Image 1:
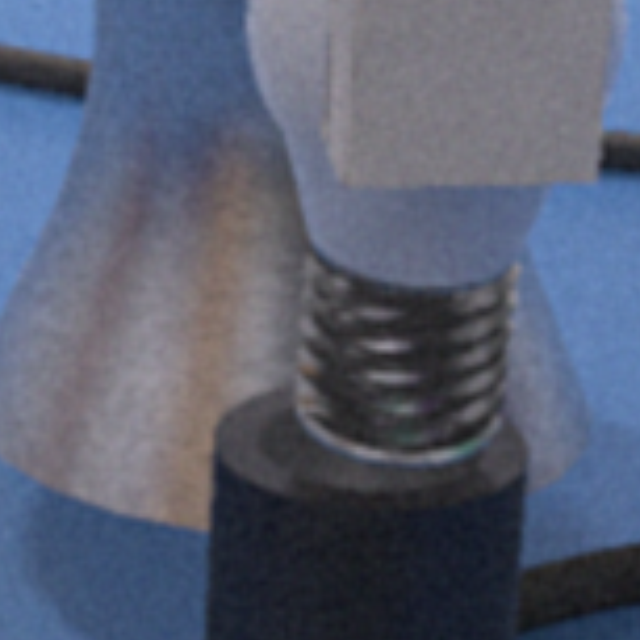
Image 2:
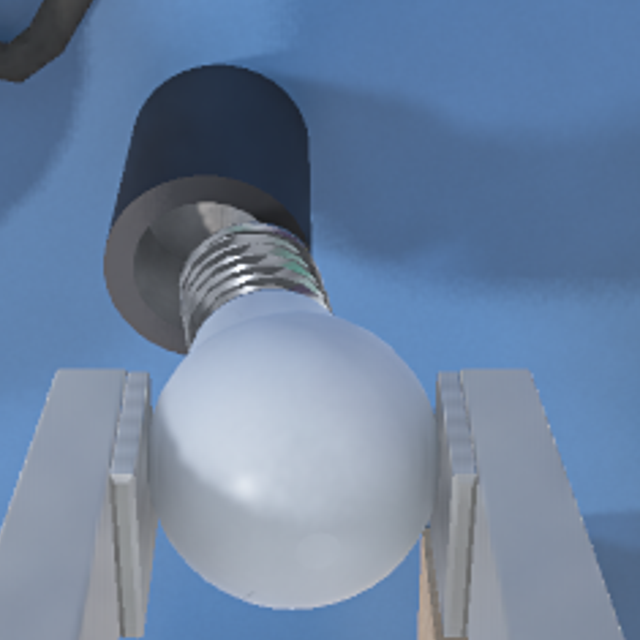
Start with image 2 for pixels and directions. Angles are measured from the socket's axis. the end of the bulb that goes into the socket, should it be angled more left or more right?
right

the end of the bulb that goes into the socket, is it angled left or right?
left

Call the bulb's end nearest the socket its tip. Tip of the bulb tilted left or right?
Left

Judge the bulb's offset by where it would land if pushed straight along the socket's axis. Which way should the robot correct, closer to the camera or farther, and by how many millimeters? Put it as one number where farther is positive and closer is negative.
+1.1 mm

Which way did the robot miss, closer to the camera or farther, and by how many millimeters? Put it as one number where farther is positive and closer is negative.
-1.1 mm

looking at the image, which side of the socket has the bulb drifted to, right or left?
right
